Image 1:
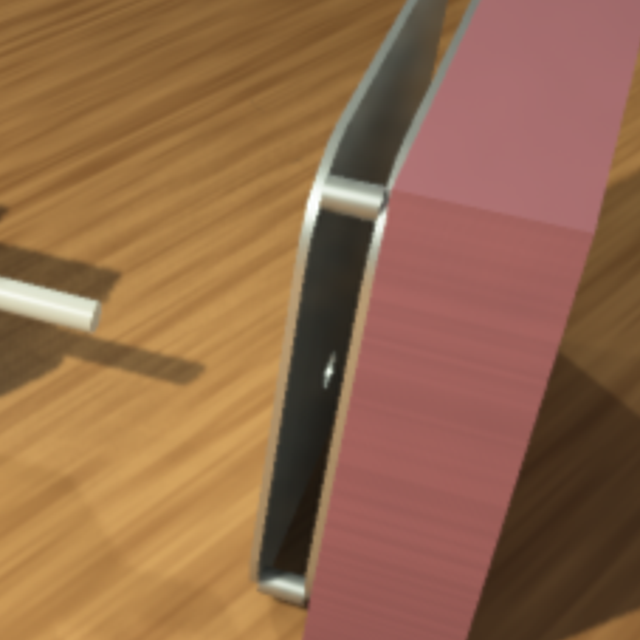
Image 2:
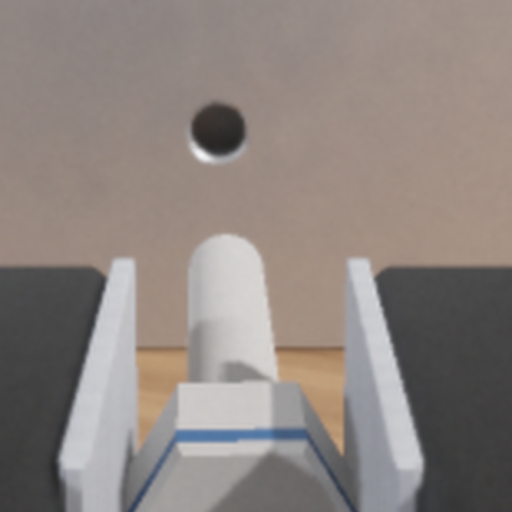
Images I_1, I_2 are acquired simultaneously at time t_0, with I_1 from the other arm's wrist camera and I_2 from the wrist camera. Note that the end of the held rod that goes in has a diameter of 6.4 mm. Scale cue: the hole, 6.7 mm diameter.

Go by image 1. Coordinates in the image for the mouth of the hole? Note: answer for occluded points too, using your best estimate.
(321, 368)
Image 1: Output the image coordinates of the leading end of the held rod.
(95, 318)
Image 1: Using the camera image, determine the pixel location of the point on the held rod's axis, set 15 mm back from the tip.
(24, 300)
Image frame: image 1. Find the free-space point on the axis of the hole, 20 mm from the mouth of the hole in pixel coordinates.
(219, 342)
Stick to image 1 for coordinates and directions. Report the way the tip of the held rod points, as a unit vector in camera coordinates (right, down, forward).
[0.94, 0.26, -0.23]
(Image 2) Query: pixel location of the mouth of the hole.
(218, 132)
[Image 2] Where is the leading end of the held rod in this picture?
(225, 270)
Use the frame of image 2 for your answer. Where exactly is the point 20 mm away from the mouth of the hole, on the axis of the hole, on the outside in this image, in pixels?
(215, 179)
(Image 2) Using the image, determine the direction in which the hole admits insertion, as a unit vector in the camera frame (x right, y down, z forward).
[0.00, -0.20, 0.98]
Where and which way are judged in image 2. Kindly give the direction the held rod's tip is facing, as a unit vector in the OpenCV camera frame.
[-0.03, -0.18, 0.98]
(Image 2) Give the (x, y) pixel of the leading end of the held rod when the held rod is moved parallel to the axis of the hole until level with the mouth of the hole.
(229, 138)
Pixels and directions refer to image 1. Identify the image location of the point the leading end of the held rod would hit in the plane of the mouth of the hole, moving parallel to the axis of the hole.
(318, 375)
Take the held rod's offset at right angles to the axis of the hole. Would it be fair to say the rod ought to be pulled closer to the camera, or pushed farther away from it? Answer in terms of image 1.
pushed
